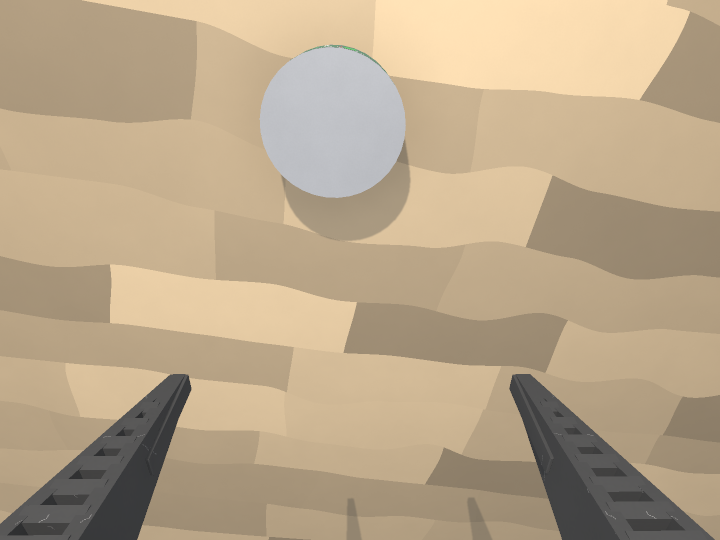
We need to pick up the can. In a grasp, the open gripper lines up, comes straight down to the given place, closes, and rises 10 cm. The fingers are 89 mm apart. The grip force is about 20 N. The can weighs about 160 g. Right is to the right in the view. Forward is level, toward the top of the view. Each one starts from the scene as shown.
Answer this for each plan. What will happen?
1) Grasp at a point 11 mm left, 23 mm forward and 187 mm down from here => It's held firmly, and lifts cleanly.
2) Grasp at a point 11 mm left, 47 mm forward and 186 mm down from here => It's held firmly, and lifts cleanly.
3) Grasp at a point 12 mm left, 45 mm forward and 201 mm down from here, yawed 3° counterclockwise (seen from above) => It's held firmly, and lifts cleanly.
